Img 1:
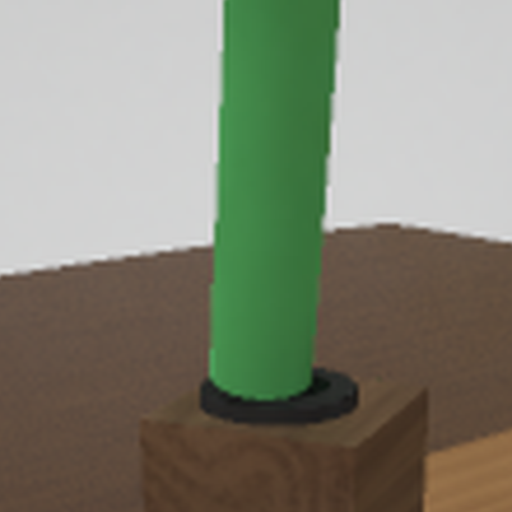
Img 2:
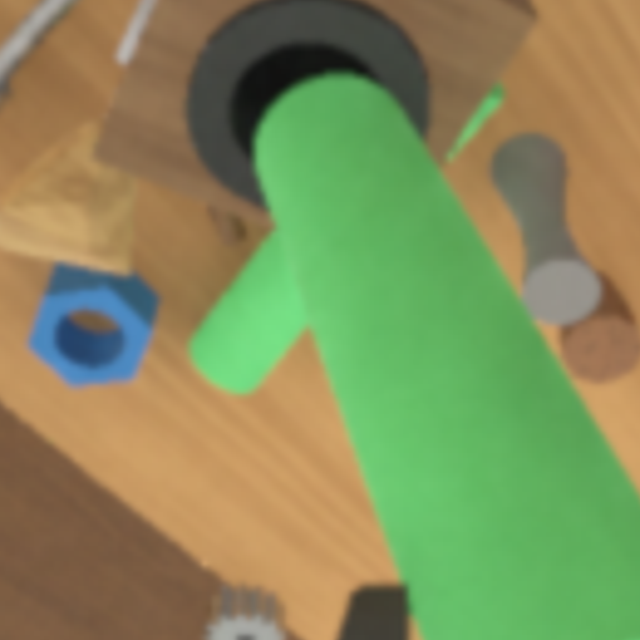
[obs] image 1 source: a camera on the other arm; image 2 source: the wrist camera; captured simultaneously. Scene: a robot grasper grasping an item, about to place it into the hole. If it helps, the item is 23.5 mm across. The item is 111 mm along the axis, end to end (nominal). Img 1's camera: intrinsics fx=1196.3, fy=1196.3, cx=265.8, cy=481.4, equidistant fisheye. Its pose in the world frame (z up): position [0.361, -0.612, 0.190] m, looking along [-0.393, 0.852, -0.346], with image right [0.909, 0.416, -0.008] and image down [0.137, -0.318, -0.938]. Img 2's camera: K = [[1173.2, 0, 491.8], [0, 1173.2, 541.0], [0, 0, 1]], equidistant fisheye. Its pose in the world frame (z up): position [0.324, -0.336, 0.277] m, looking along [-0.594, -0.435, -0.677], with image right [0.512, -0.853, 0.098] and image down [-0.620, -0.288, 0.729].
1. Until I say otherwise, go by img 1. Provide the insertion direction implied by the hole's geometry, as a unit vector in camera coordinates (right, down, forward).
[0.01, 0.94, 0.35]

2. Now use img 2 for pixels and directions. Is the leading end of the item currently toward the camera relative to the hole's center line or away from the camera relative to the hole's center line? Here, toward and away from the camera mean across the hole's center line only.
away

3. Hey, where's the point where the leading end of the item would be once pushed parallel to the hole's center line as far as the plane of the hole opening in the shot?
(332, 138)

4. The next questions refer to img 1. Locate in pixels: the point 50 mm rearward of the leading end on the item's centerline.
(272, 166)

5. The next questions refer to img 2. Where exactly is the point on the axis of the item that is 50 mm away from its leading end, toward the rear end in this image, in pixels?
(416, 323)

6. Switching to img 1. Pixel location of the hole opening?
(278, 384)

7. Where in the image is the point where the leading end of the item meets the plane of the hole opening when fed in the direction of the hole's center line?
(260, 389)

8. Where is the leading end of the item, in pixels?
(260, 375)

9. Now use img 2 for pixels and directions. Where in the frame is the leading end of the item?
(332, 148)

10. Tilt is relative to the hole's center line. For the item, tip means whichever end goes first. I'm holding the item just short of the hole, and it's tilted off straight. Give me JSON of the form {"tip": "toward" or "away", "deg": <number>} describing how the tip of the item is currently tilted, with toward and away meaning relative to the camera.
{"tip": "away", "deg": 4}

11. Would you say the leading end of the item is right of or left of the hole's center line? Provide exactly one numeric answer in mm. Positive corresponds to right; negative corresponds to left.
4.0

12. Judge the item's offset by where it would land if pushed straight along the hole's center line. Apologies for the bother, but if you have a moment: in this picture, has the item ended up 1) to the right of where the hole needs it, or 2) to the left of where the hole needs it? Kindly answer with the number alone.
1

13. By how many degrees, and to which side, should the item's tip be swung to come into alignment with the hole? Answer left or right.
12 degrees, right

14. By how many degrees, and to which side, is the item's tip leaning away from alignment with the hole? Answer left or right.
12 degrees, left

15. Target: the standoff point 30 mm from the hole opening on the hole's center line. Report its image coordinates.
(301, 214)

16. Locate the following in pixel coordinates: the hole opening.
(308, 113)

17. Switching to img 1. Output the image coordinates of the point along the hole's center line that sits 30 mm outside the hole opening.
(278, 257)

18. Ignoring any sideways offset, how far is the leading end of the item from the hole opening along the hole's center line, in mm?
3.3 mm

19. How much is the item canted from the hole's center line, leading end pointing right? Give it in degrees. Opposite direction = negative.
-3

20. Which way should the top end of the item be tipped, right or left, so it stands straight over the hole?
It should be tipped left.
